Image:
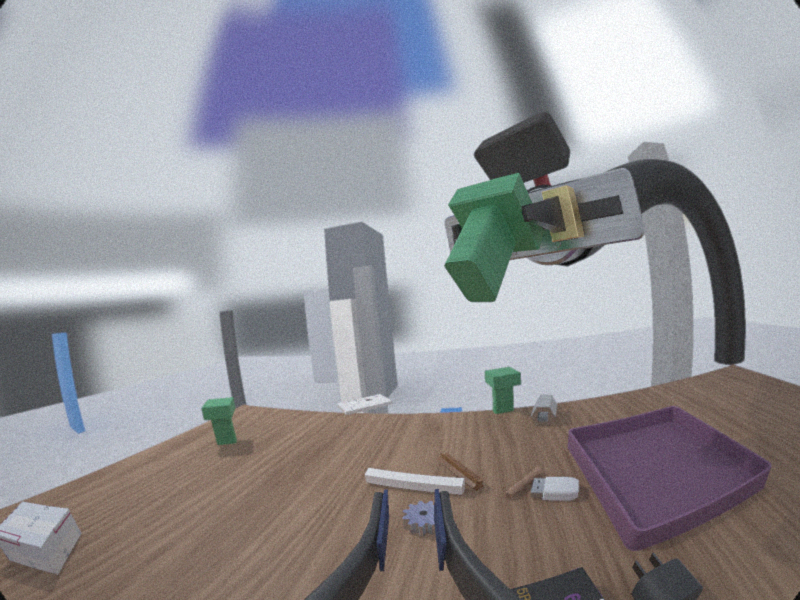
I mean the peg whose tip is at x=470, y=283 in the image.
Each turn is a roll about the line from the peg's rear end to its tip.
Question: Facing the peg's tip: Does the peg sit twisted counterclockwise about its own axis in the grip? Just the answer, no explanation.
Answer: no
